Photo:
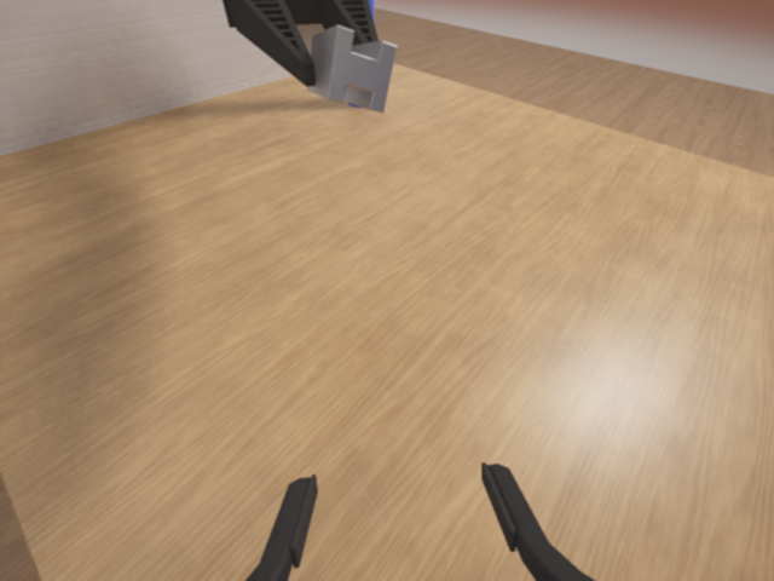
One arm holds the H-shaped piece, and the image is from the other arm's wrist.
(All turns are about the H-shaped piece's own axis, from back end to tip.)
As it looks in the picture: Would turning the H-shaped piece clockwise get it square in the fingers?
no
